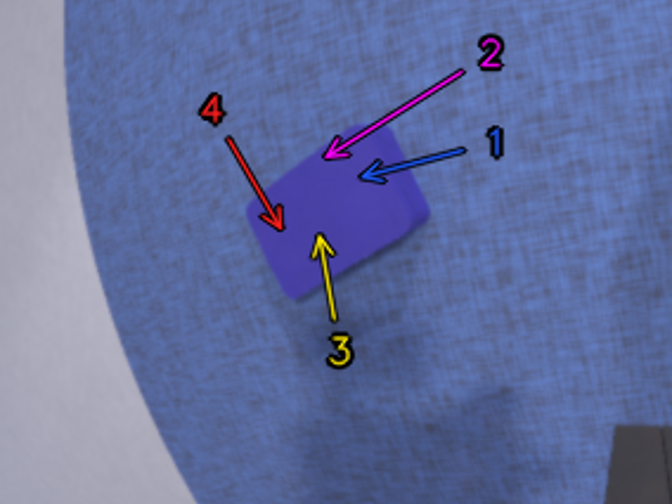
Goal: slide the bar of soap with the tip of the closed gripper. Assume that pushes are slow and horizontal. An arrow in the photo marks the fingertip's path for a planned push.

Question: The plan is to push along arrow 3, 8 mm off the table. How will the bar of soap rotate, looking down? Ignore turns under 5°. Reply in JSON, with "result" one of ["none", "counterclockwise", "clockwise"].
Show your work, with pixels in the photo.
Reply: The push goes from (334, 319) to (319, 236).
In the photo, it goes mostly up.
The center of mass is at (333, 212).
The push's line passes left of the center of mass.
Pushing up, left of the center of mass, turns it clockwise.
Answer: {"result": "clockwise"}
